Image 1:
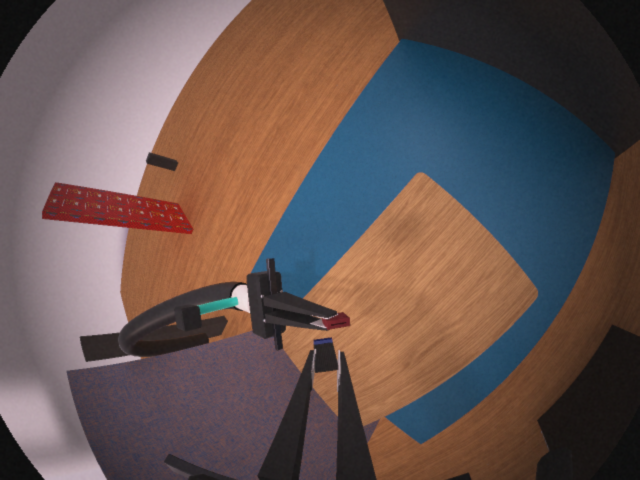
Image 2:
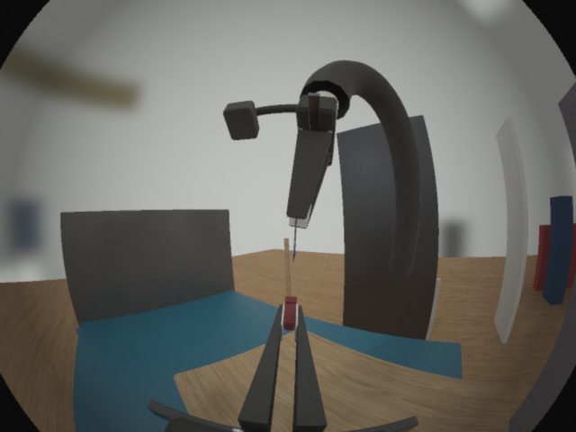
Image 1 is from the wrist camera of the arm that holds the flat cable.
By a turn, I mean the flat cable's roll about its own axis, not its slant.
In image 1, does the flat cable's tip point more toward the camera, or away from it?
away

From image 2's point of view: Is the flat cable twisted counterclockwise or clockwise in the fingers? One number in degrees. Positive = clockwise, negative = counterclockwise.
+10
